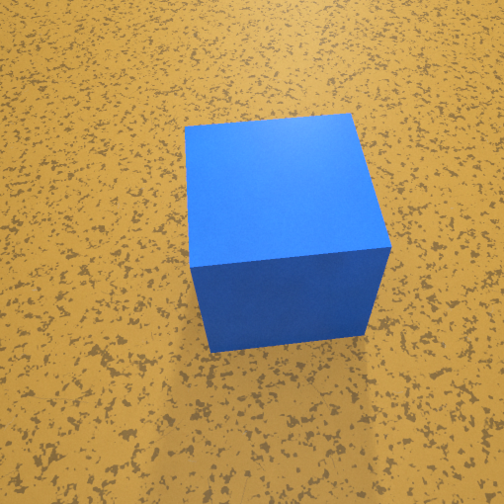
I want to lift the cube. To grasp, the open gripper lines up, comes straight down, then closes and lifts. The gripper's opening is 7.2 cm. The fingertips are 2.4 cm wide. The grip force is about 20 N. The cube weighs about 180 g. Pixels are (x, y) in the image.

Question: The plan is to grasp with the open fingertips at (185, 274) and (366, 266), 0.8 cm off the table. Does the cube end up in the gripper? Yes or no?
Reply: Yes
